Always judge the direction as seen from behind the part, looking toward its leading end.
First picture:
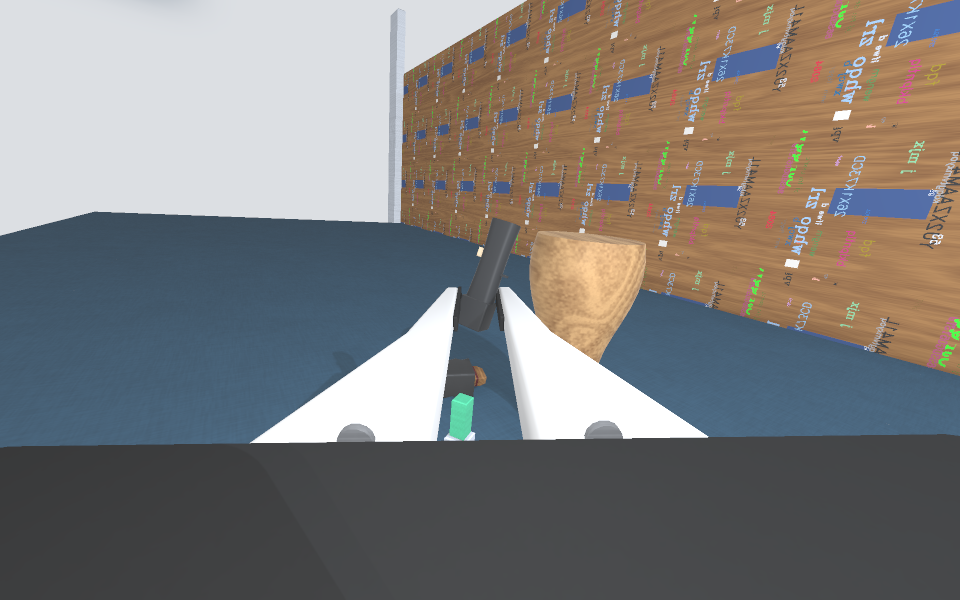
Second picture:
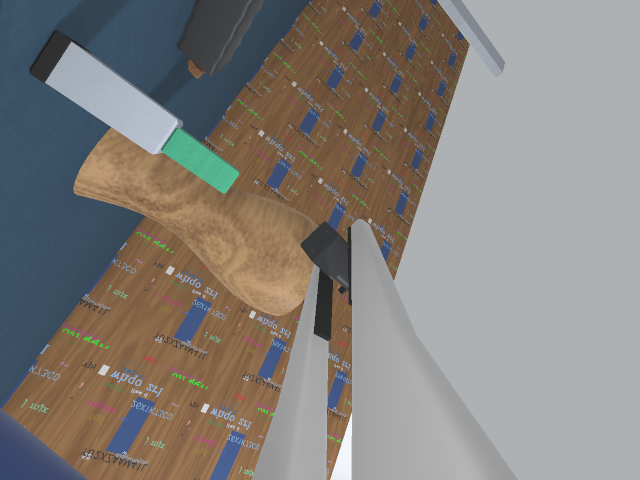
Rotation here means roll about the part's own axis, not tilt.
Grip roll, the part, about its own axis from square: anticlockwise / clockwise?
clockwise
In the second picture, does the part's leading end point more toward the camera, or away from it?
toward
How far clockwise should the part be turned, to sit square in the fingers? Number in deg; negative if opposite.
-23
